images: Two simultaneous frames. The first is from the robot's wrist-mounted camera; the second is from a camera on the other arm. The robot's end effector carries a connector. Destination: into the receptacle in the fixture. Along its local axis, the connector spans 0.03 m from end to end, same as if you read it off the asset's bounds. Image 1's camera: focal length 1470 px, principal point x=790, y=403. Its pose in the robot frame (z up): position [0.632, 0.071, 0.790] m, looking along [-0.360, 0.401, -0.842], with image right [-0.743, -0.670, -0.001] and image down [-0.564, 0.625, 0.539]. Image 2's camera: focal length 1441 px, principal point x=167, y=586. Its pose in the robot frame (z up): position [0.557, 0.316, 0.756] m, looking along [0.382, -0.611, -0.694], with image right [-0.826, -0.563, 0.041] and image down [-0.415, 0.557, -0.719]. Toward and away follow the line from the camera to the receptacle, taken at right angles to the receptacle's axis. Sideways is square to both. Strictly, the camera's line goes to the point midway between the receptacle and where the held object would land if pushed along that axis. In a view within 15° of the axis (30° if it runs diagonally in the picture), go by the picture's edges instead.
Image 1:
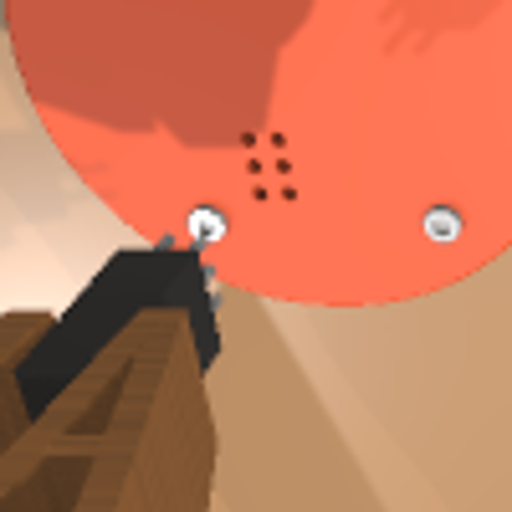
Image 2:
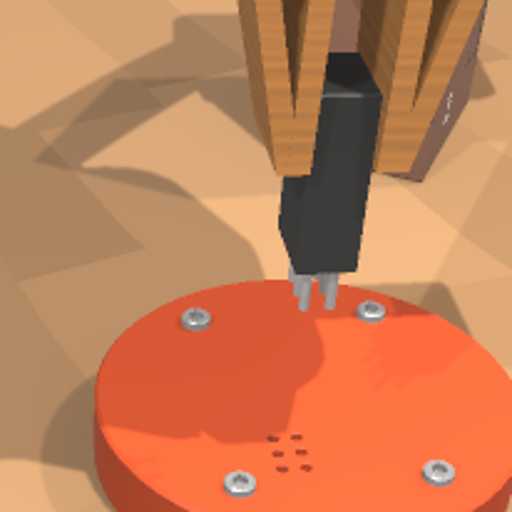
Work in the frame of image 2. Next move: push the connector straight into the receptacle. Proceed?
Yes. It's lined up and straight, so guide it straight in.
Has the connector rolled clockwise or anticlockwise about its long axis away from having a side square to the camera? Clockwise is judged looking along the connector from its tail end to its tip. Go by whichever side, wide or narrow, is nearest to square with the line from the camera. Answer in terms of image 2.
Anticlockwise
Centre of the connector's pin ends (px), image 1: x=193, y=269
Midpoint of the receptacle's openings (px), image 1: x=268, y=166
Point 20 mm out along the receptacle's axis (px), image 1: x=213, y=240
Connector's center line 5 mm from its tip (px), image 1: x=176, y=292
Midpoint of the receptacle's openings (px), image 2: x=289, y=452
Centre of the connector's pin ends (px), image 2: x=310, y=292
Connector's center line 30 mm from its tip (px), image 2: x=338, y=73
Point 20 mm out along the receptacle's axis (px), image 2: x=304, y=336
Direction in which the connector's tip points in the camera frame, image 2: [-0.04, 0.72, 0.70]
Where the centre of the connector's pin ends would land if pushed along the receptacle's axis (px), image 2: x=290, y=452
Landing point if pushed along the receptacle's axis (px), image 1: x=269, y=166
